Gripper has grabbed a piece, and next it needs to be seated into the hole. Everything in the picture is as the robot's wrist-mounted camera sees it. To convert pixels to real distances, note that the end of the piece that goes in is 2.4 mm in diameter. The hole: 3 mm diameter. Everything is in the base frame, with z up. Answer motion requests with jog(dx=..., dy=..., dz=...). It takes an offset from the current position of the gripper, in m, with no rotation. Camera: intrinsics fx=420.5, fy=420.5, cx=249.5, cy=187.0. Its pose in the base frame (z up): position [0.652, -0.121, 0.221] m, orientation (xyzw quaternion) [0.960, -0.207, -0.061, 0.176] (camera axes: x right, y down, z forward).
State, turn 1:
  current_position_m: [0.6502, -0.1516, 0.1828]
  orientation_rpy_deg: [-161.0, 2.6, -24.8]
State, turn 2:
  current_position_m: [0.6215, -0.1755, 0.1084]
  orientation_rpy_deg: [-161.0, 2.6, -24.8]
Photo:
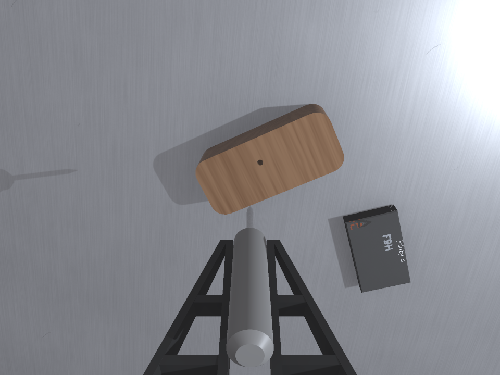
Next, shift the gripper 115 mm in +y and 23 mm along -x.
jog(dx=-0.0230, dy=0.1150, dz=0.0000)
